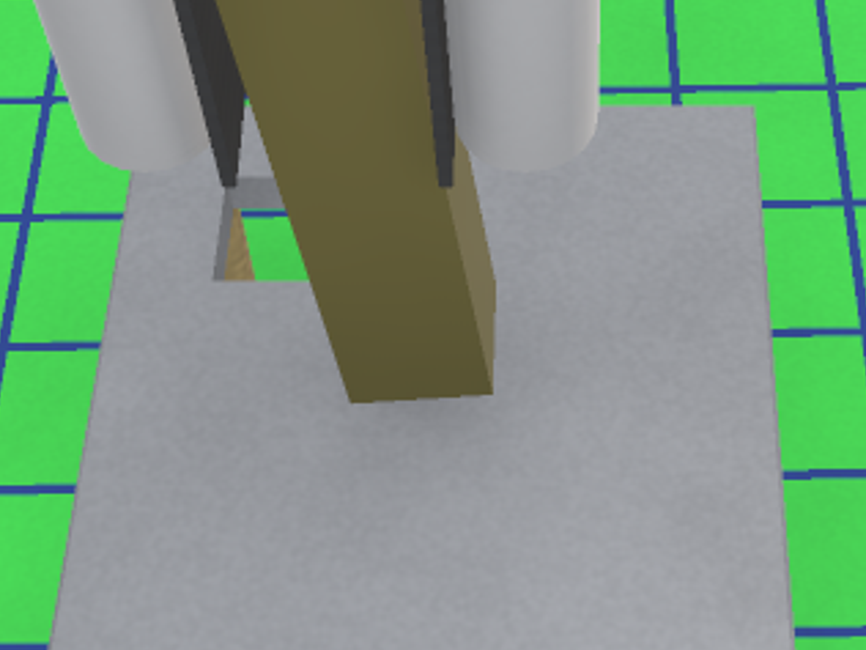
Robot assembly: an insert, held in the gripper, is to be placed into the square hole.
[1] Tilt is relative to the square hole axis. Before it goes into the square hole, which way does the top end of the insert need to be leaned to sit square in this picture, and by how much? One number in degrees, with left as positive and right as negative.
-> -6°
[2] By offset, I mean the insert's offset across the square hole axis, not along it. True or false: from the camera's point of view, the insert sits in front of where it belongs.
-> True
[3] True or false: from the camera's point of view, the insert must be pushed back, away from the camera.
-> True
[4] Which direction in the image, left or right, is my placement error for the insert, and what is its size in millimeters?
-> Right, 9.5 mm
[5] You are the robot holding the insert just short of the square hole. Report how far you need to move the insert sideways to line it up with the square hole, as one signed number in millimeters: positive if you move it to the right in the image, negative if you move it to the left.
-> -9.5 mm
